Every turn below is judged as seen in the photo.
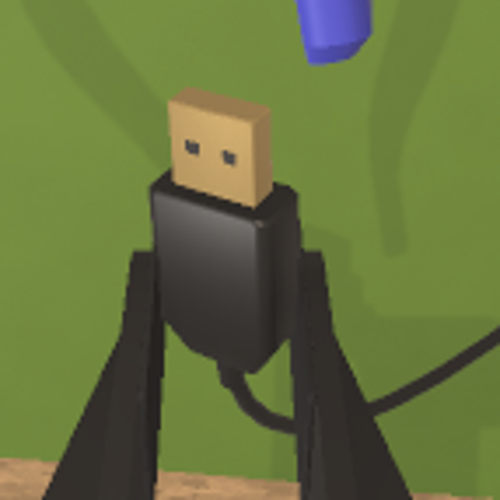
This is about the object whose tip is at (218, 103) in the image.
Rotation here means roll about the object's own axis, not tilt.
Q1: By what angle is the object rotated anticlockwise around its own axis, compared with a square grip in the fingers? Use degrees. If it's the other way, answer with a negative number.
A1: -31

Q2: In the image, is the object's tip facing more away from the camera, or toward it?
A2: Toward
